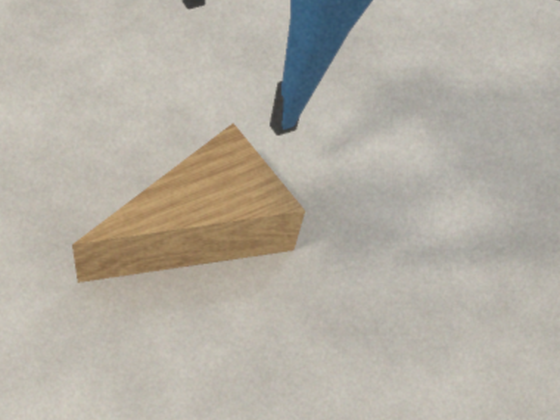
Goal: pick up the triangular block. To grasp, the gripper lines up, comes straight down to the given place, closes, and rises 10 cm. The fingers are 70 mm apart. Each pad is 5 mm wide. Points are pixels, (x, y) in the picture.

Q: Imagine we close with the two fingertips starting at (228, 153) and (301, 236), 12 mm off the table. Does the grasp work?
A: No.
